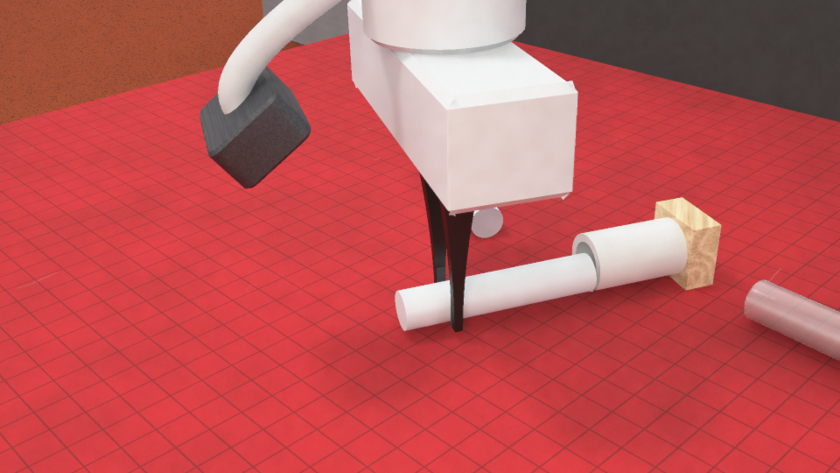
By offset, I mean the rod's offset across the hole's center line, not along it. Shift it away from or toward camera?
Away
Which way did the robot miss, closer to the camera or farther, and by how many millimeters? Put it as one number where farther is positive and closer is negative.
-2 mm
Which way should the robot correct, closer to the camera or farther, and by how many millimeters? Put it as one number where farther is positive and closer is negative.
+2 mm
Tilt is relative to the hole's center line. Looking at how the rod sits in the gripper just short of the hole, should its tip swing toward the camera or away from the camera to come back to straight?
Its tip should swing 2° away from the camera.
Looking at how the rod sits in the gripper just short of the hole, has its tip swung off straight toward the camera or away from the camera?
Its tip has swung 2° toward the camera.
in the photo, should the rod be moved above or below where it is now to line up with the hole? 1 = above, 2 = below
1
